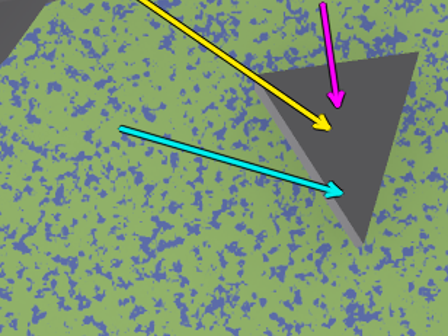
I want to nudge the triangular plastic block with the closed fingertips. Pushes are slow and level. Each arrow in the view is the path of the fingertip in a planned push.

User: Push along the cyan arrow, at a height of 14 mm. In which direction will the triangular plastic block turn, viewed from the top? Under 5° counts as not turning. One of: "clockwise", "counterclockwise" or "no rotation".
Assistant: counterclockwise
